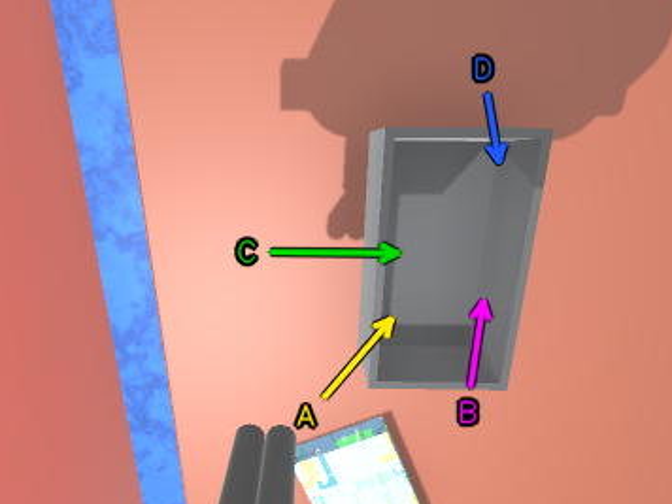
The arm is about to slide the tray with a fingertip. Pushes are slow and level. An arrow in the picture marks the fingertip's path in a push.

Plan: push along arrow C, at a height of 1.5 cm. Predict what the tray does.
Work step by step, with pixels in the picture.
The push goes from (272, 252) to (397, 253).
In the picture, it goes mostly right.
The center of mass is at (434, 257).
The push's line passes through the center of mass.
Pushing right, through the center of mass, slides it with almost no turn.
Answer: It slides along with almost no turn.
